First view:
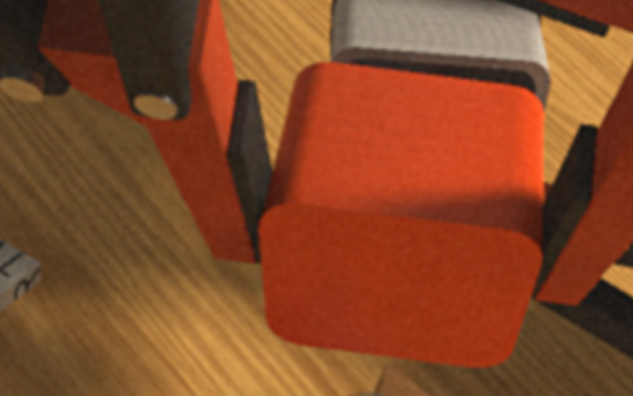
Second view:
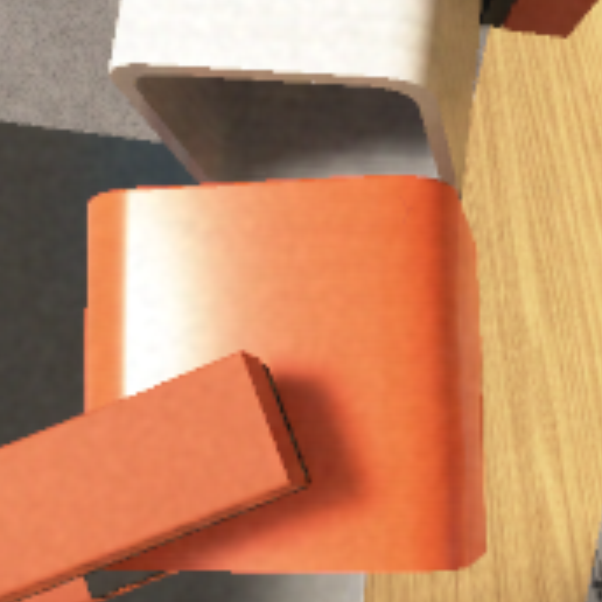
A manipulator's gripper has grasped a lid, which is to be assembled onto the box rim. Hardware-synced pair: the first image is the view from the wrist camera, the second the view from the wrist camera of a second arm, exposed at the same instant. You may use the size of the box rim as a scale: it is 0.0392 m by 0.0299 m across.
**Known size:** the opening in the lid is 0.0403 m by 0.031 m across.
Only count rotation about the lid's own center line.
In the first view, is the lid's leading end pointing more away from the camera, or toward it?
Away
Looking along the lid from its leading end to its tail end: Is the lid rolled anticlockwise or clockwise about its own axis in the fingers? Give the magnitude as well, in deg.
0°
